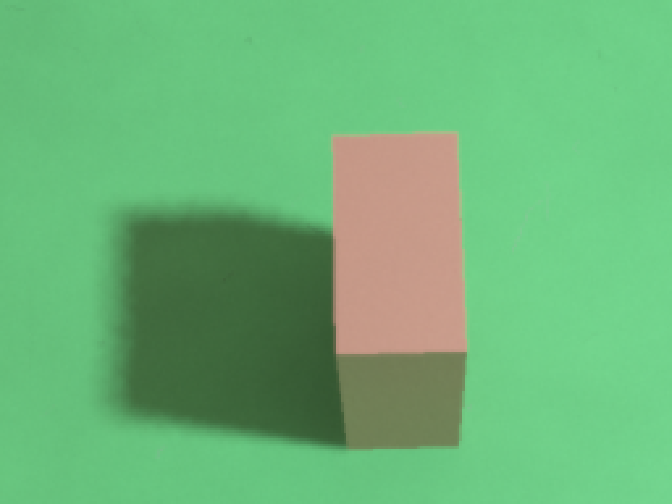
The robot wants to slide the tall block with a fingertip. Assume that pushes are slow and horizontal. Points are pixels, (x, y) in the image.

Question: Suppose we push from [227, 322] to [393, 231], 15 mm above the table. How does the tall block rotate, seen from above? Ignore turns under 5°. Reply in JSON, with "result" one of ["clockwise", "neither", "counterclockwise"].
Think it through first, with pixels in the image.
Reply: In the image, it goes mostly right.
The center of mass is at [399, 300]. Projected to the push's height, it's at [400, 331].
The push's line passes above the center of mass.
Pushing right, above the center of mass, turns it clockwise.
Answer: {"result": "clockwise"}
